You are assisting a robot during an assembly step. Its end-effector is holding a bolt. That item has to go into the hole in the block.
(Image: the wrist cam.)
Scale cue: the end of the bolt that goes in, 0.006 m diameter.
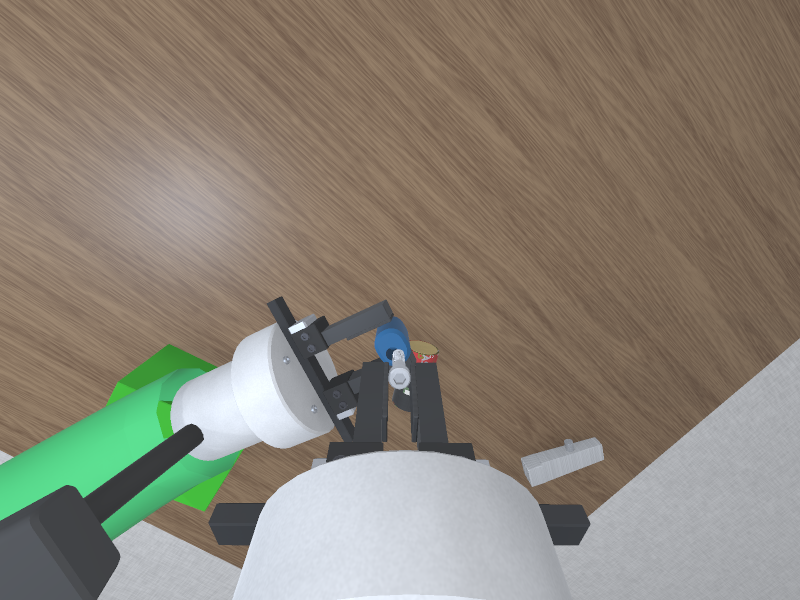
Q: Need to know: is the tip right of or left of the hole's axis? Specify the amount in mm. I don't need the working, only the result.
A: 3.0 mm right

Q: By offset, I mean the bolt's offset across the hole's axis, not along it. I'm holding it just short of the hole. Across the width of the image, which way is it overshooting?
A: To the right.

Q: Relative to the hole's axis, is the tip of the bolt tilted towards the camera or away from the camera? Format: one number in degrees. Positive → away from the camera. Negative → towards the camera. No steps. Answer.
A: 1

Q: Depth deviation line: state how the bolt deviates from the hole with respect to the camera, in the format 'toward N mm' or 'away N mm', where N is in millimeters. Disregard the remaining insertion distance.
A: toward 2.8 mm

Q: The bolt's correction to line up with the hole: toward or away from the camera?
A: Away
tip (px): [398, 354]
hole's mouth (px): [392, 353]
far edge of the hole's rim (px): [392, 360]
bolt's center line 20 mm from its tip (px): [399, 367]
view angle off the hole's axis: 17°
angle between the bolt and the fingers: 22°
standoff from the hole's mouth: 10.7 mm
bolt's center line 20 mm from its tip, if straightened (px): [399, 368]
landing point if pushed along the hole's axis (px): [398, 348]
